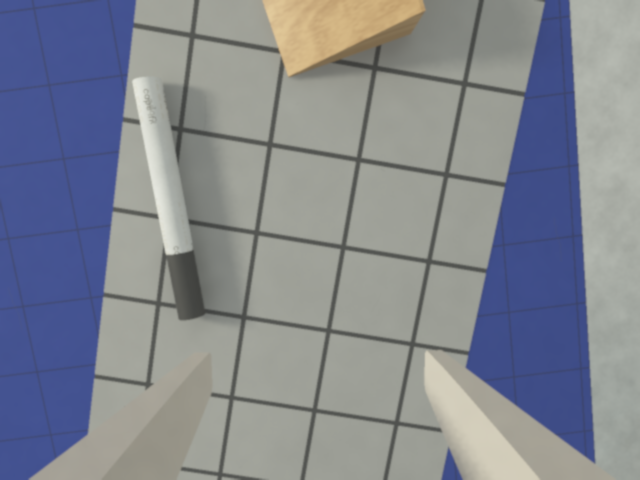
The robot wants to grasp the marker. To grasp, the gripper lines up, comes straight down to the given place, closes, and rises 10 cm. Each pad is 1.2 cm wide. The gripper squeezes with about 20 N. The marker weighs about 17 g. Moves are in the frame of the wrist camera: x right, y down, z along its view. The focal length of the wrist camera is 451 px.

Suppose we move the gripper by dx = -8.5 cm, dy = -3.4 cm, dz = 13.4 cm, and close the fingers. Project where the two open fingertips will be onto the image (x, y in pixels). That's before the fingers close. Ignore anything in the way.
[123, 249] and [230, 248]

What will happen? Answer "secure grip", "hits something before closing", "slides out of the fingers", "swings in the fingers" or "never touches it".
secure grip
